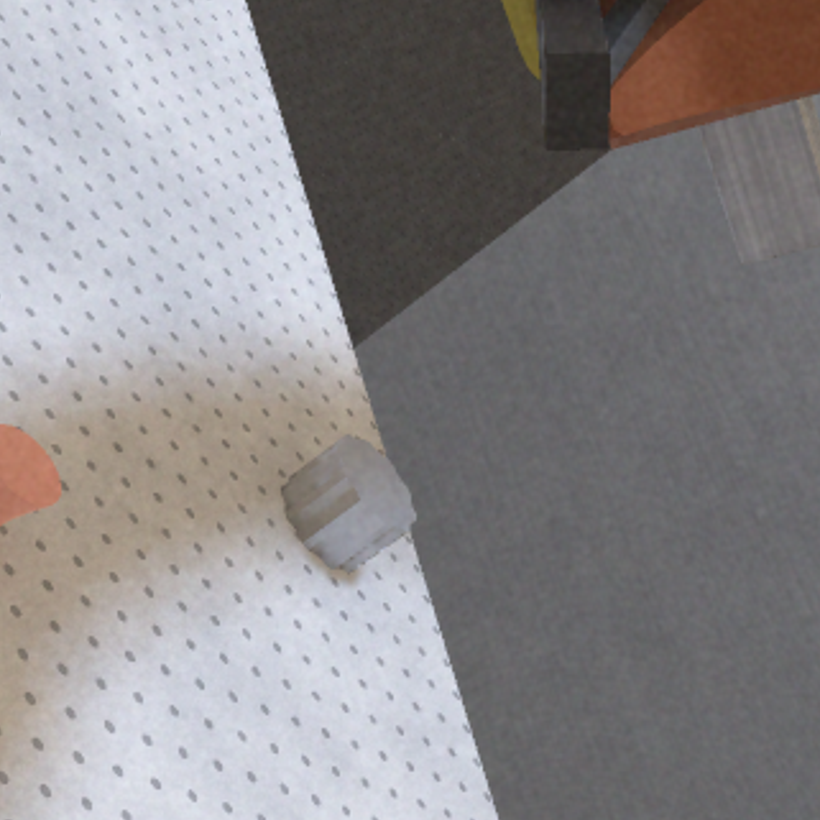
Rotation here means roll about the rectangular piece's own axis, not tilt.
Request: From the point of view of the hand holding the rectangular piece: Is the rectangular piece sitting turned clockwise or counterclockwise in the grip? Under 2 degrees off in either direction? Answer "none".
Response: counterclockwise
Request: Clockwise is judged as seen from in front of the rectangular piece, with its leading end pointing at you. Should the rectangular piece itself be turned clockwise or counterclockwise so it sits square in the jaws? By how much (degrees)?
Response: counterclockwise, 19 degrees
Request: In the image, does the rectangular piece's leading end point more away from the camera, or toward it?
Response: toward
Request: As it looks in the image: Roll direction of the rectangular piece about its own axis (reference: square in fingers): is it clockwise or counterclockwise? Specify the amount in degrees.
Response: clockwise, 19 degrees
